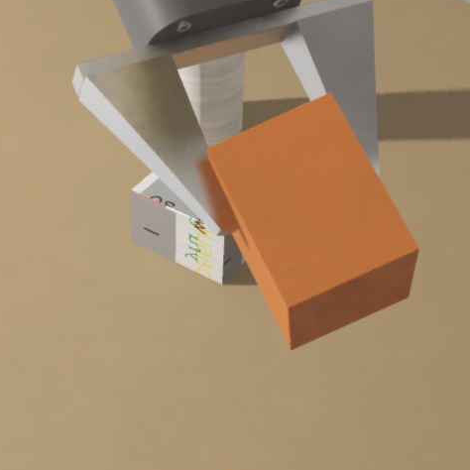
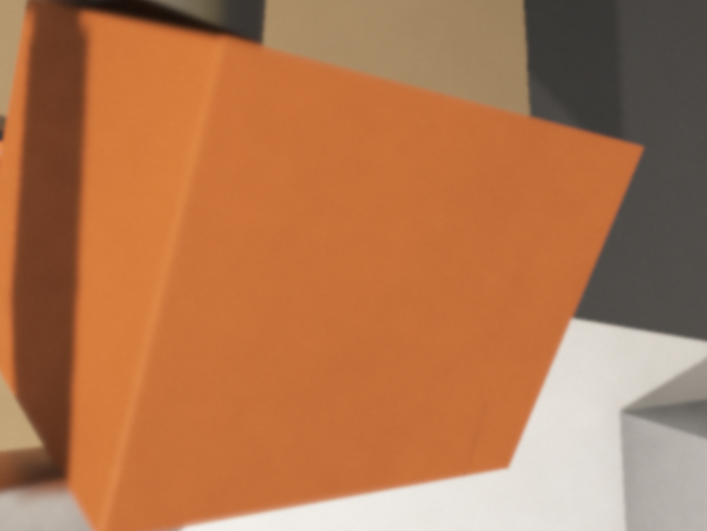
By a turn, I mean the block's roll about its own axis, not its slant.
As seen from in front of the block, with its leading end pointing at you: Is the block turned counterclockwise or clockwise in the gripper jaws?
counterclockwise

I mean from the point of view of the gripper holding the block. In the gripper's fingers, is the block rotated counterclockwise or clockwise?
clockwise

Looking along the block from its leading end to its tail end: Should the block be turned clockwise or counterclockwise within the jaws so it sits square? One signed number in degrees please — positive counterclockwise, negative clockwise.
-17

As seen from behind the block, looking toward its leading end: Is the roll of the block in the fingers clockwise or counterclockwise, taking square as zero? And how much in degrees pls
clockwise, 17°
